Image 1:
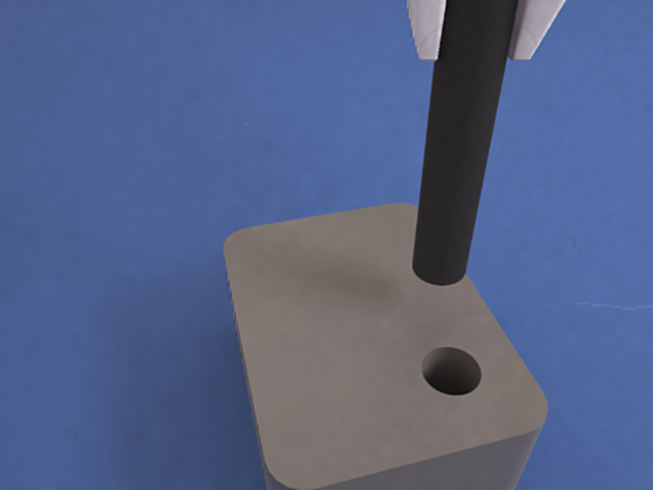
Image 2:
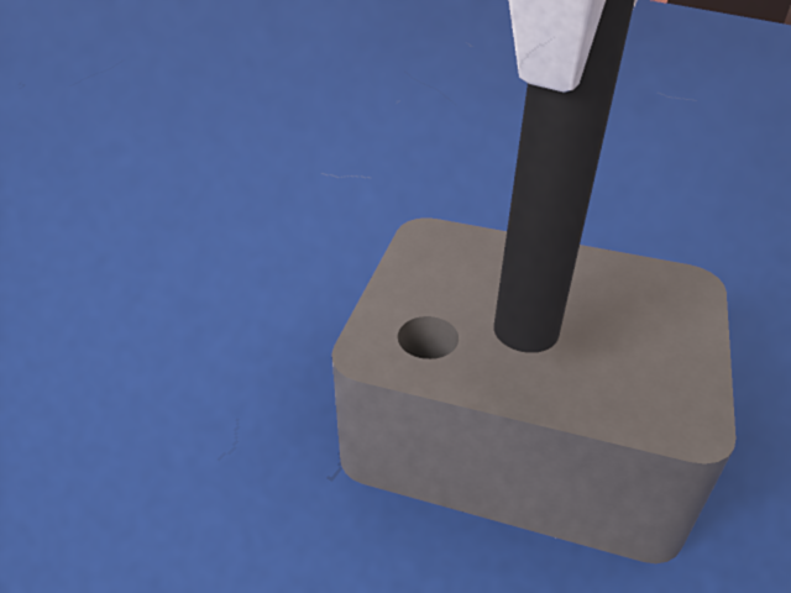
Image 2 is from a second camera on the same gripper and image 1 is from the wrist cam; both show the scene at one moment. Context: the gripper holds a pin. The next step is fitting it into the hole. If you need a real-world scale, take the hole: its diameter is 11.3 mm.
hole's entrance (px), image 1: [451, 370]
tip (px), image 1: [438, 266]
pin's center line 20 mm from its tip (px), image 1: [451, 184]
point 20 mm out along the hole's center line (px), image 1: [467, 296]
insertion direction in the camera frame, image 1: [0.00, 0.76, 0.66]
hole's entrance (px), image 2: [428, 337]
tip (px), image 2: [526, 329]
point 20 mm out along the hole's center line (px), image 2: [432, 249]
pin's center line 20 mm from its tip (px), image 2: [544, 229]
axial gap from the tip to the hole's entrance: 10.2 mm
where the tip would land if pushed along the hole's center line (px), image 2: [518, 372]
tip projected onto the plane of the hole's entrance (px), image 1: [432, 301]

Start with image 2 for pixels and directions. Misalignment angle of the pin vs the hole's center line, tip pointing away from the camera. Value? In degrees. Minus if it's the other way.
-1

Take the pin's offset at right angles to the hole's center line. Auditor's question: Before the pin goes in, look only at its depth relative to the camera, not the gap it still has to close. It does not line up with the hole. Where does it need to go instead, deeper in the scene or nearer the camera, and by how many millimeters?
Deeper in the scene, 6.2 mm

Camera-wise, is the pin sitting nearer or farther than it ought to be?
nearer

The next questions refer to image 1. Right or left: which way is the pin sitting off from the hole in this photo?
left

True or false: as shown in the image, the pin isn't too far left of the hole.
False
